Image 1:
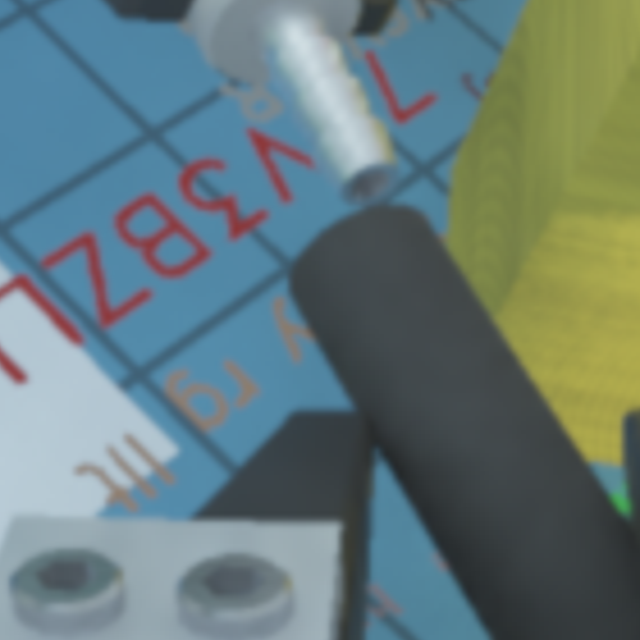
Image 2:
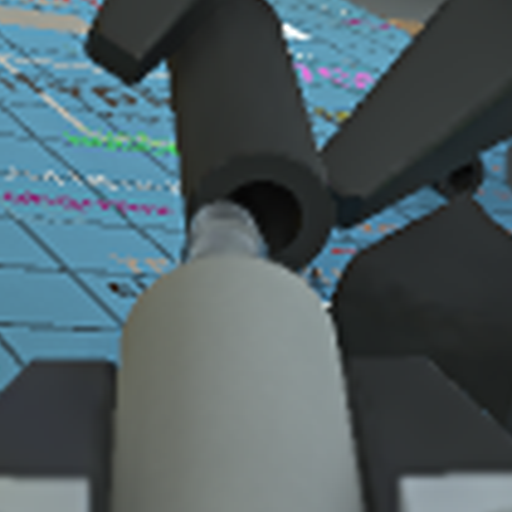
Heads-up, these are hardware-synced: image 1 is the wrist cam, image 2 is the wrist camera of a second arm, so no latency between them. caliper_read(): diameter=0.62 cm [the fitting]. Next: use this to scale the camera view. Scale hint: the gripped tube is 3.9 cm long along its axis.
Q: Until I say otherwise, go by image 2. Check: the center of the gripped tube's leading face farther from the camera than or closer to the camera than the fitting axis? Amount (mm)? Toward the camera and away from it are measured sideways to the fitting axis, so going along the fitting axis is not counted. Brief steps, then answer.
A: Image 2: leading end at [260, 219], fitting at [222, 232]
Image 1: leading end at [358, 257], fitting at [370, 184]
Let g be the gap along the axis, d the offset away from image 2's camera, and s the offset to the right in image 2
s ≈ 2.9 mm
In image 2 it looks 0.9 mm out along the axis: 0.42 g - 0.91 d + 0.02 s = 0.9
In image 1 it looks 4.2 mm out along the axis: 0.81 g + 0.39 d - 0.43 s = 4.2
Solving: g = 5.9 mm, d = 1.8 mm
Answer: 1.8 mm farther
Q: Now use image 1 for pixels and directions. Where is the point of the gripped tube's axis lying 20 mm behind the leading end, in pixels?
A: [489, 470]
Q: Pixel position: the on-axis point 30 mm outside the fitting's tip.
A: [549, 507]
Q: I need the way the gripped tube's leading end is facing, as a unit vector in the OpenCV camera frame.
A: [-0.46, -0.60, 0.65]
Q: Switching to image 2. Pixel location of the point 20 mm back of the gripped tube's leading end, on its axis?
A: [239, 118]
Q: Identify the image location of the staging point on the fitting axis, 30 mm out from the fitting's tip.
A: [215, 89]
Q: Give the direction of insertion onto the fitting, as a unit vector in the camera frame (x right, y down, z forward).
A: [0.00, 0.22, -0.98]
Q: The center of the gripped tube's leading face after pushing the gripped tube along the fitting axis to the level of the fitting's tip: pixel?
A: [263, 251]
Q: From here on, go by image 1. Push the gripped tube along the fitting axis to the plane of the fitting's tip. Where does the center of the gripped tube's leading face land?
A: [328, 199]
